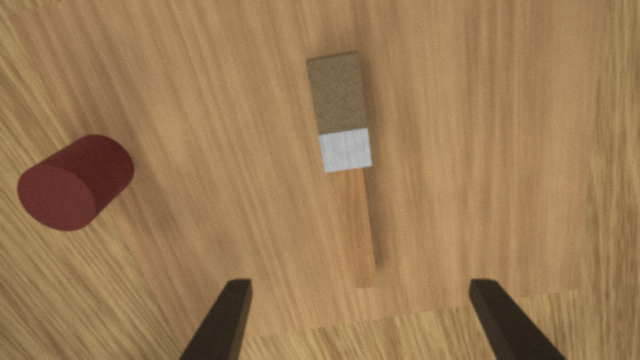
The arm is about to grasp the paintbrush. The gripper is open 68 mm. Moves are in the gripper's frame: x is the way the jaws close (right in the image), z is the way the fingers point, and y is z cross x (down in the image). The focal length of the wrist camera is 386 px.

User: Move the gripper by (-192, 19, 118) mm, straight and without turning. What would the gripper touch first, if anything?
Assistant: The plastic cylinder
